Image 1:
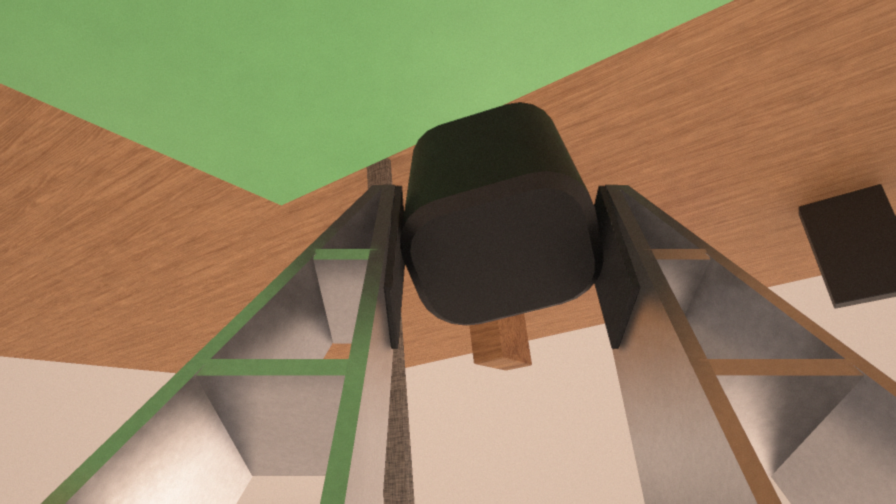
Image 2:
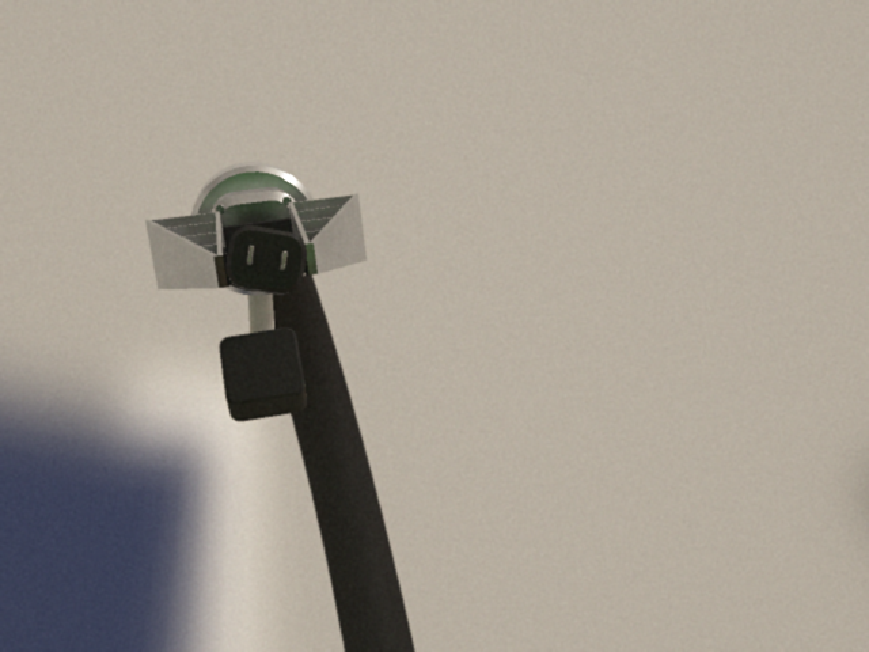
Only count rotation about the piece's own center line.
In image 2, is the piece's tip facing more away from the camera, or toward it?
toward
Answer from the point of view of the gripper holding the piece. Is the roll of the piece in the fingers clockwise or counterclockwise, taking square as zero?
counterclockwise
